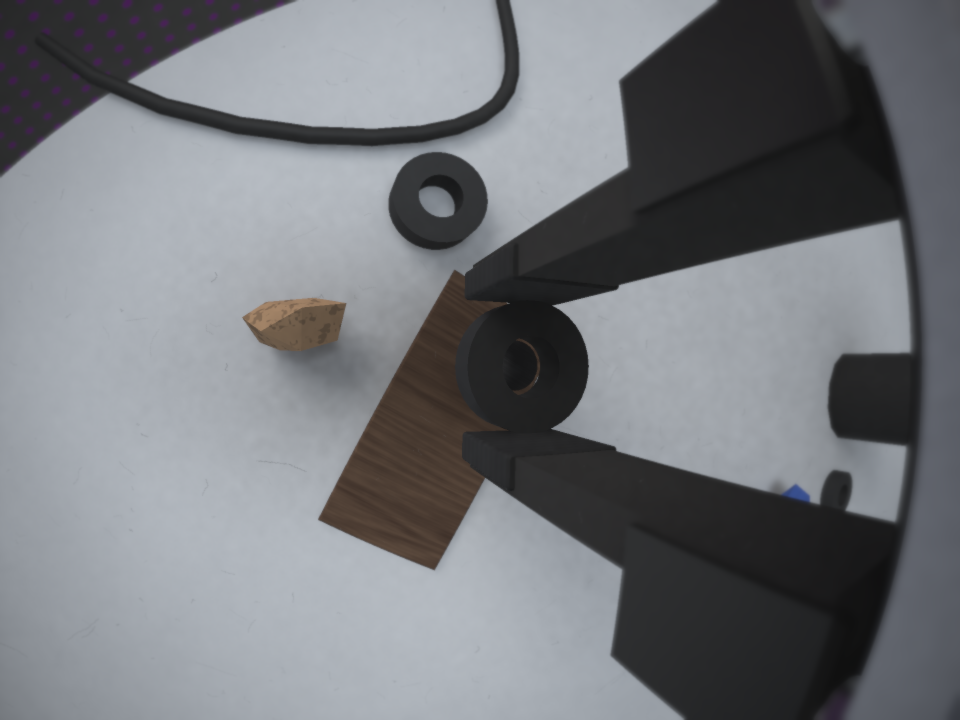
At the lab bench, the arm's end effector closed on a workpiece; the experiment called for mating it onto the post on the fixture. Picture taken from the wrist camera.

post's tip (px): (514, 365)
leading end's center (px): (514, 366)
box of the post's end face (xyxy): [491, 340, 537, 390]
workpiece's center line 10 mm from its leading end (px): (531, 366)
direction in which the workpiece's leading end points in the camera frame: [-0.32, 0.01, 0.95]
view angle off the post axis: 23 deg
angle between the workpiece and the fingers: 0 deg

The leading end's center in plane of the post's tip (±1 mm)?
no
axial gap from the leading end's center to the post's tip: 5.6 mm
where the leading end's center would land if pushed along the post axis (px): (505, 366)
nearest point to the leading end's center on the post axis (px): (523, 365)
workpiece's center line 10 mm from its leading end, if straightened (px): (531, 367)

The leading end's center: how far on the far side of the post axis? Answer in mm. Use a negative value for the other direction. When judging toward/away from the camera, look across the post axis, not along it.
-2.6

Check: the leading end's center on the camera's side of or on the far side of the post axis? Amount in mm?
camera's side, 2.6 mm

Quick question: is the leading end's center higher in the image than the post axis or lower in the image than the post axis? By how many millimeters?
lower, 0.3 mm

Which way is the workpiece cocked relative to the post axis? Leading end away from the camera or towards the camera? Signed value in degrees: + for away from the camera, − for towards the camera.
0
